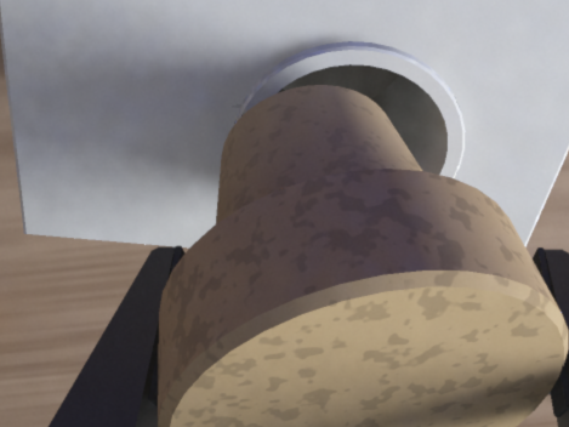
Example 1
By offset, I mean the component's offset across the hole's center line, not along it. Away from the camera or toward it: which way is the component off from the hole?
toward
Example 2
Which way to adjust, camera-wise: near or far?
Far.
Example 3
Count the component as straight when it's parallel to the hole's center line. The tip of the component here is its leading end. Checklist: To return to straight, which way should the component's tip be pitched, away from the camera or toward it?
The tip should be pitched 7° away from the camera.
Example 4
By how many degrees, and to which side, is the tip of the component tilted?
8° to the left
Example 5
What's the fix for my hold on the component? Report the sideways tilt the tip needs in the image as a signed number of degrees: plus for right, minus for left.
8°
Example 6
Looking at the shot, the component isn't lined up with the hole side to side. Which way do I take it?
Right
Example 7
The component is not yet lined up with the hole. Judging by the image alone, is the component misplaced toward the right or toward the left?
Toward the left
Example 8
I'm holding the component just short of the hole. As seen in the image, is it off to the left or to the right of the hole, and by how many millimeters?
To the left, 6.3 mm
